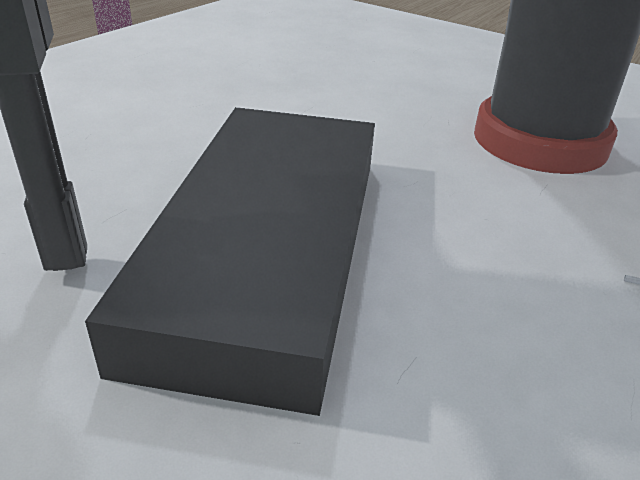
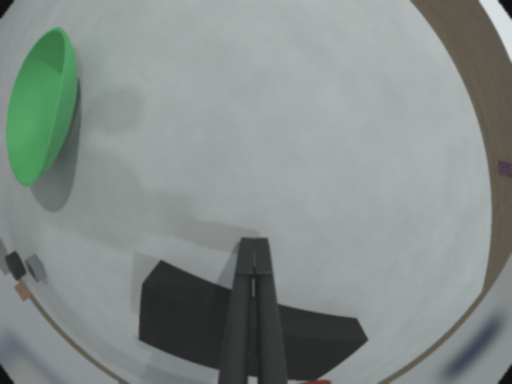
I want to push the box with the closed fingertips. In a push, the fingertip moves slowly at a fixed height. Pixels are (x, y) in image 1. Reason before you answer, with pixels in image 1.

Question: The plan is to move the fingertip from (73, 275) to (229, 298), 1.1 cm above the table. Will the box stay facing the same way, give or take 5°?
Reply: Center of mass: (267, 223)
Looking along the push, its line passes 5.1 cm right of the center of mass.
Pushing on the right turns it counterclockwise.
Answer: No.
